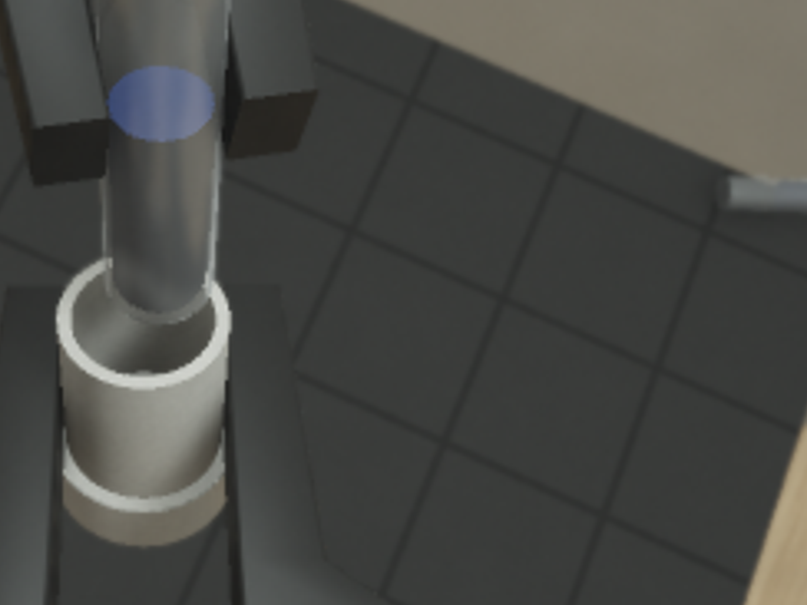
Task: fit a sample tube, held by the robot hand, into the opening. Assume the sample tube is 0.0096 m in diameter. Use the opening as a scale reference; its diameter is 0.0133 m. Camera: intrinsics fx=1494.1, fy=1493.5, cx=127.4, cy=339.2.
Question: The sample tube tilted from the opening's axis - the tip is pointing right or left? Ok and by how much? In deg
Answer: 0°
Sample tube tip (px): (158, 286)
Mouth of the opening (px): (143, 317)
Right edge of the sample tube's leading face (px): (207, 286)
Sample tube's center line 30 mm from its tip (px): (161, 26)
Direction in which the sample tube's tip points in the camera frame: [0.01, 0.60, 0.80]
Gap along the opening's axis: 4.3 mm
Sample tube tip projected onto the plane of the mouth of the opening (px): (158, 316)
